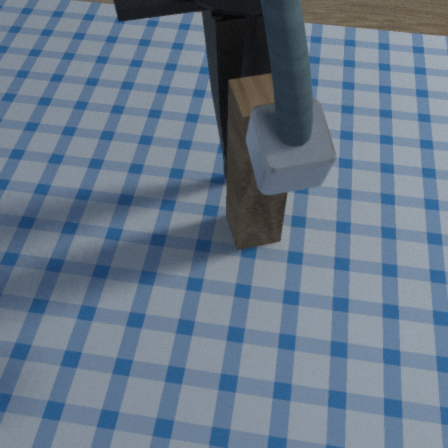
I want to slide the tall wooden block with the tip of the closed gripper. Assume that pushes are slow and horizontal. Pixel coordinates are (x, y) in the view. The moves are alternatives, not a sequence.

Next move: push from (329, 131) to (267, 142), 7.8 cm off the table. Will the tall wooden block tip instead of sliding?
Yes

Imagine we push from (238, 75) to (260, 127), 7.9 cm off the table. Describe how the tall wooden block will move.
It starts to tip over.
